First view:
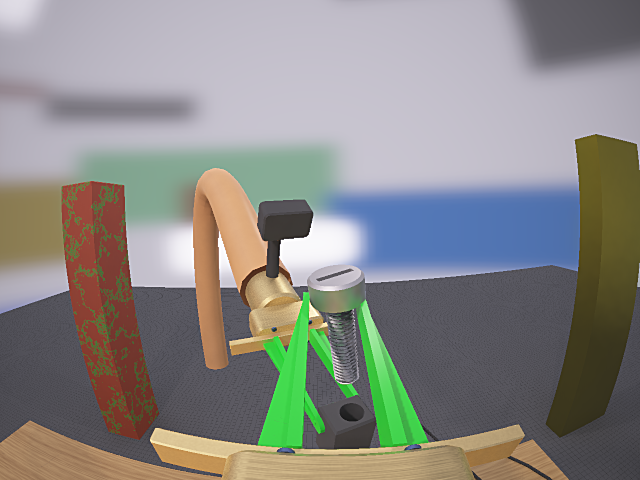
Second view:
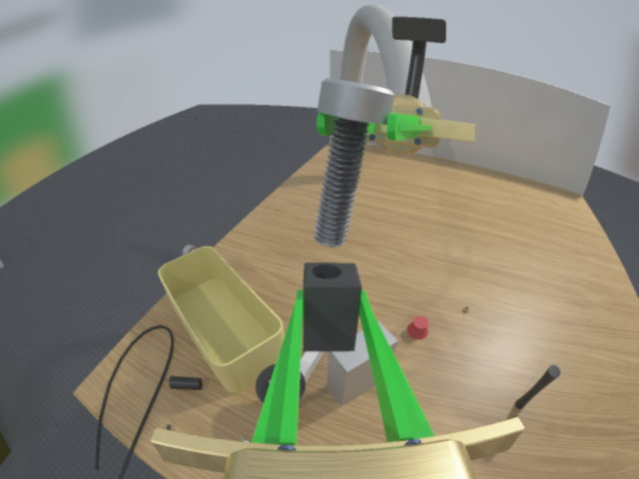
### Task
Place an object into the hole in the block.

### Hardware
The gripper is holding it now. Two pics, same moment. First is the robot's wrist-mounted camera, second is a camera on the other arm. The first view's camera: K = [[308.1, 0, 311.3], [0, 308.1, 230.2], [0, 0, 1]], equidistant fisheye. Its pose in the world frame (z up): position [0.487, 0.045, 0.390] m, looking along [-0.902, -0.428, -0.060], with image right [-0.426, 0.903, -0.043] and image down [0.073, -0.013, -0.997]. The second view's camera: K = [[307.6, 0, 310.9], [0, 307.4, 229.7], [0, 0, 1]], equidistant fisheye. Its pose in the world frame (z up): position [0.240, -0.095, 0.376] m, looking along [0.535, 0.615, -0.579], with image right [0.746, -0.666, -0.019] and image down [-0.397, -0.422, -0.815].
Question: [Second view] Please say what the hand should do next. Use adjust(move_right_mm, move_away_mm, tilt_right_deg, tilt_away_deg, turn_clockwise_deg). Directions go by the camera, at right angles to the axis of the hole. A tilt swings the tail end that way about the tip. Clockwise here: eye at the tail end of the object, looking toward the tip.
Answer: adjust(-0.8, 11.7, -8, 5, 0)
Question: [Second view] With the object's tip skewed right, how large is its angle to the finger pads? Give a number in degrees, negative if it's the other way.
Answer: -9
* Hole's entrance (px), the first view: (351, 412)
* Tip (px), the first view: (346, 376)
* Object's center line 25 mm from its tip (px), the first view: (343, 346)
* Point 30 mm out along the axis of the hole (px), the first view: (357, 381)
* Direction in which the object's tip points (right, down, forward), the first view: [0.14, 0.95, 0.26]
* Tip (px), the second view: (329, 239)
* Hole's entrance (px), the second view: (326, 271)
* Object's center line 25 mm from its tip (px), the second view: (339, 190)
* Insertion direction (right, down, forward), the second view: [-0.01, 0.93, 0.36]
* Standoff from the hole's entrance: 24 mm
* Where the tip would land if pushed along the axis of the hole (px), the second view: (327, 282)
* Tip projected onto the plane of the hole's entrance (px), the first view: (343, 400)
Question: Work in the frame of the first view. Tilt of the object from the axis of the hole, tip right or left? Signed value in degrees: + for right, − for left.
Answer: 10
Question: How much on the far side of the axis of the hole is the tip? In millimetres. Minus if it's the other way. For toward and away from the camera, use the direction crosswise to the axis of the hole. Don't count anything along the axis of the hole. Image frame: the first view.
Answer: 10
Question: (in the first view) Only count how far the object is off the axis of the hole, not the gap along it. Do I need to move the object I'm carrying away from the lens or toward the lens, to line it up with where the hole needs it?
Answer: I need to move it toward the lens.
